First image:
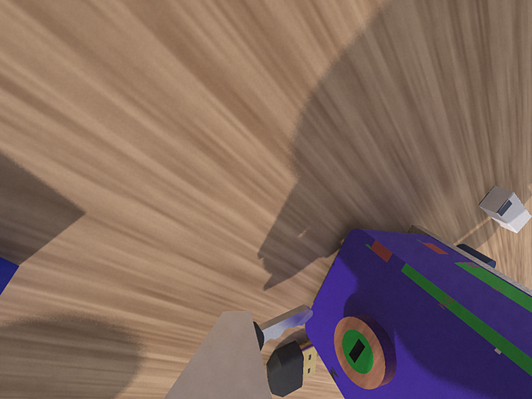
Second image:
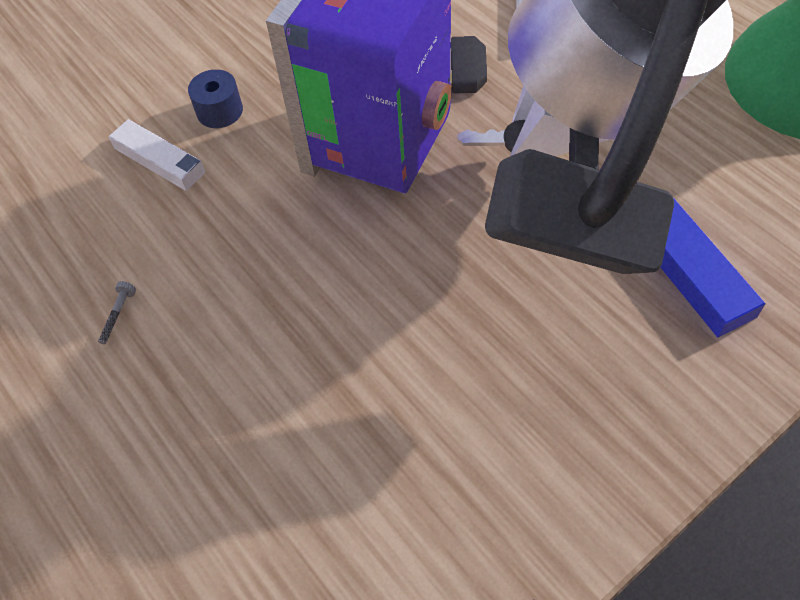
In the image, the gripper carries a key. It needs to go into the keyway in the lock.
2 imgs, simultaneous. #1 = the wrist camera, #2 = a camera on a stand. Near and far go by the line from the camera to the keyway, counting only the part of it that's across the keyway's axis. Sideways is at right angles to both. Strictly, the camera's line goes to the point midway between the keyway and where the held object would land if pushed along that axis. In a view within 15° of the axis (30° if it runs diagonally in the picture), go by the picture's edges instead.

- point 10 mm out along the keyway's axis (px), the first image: [337, 355]
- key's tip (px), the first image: [310, 311]
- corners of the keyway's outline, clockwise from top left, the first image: [358, 338], [365, 346], [354, 363], [348, 354]
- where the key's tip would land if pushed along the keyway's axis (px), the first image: [324, 309]
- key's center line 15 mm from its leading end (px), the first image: [281, 325]
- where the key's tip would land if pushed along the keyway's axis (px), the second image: [443, 133]
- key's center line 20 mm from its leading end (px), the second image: [496, 137]
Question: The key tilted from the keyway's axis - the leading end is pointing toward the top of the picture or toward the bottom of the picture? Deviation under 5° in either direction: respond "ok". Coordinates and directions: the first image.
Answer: up
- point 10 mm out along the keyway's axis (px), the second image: [461, 112]
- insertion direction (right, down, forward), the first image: [0.87, 0.12, 0.48]
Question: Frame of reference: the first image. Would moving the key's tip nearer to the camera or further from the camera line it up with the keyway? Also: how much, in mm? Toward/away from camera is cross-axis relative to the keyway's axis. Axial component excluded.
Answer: 11.7 mm nearer
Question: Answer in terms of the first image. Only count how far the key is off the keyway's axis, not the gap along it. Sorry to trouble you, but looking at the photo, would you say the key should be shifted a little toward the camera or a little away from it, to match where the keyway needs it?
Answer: toward
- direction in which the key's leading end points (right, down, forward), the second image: [-0.98, -0.03, 0.20]
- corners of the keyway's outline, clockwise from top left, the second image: [445, 98], [445, 103], [439, 115], [439, 111]
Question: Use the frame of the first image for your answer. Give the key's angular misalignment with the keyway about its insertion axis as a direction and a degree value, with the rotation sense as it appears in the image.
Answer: anticlockwise 6.7 deg
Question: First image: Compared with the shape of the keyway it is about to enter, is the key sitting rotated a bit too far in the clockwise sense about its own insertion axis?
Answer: No
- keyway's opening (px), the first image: [356, 350]
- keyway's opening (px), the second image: [442, 107]
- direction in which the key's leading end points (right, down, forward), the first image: [0.88, -0.18, 0.45]
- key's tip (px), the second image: [457, 137]
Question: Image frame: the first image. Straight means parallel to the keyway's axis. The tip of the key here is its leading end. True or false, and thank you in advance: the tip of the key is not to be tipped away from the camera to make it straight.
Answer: False
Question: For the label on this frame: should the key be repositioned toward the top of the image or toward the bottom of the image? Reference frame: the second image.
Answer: Top
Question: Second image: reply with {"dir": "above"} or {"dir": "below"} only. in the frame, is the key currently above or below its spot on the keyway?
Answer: {"dir": "below"}
